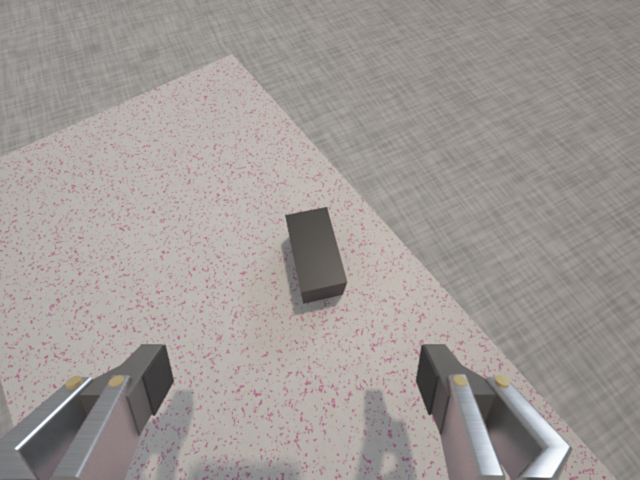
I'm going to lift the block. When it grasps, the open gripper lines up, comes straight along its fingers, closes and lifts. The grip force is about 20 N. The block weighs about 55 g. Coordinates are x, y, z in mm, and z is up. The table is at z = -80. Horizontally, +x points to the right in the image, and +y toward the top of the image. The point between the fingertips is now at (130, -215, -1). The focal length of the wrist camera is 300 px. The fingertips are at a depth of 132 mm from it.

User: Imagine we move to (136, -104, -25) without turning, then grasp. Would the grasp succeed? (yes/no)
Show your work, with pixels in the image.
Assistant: Open fingertips: (229, 180) and (395, 181)
Their height above the table: 55 mm
Way in: clear.
Between the pads: nothing. They close 17 mm to the side of it.
Answer: no

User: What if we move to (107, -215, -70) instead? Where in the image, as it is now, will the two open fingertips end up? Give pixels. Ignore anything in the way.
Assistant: (182, 364) and (350, 364)

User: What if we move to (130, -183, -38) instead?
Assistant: (208, 306) and (392, 306)

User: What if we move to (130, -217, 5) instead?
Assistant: (162, 368) and (423, 368)

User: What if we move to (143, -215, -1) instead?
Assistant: (200, 363) and (447, 362)

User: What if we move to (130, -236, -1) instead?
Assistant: (160, 418) and (424, 418)

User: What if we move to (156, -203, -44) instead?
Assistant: (251, 342) and (437, 342)
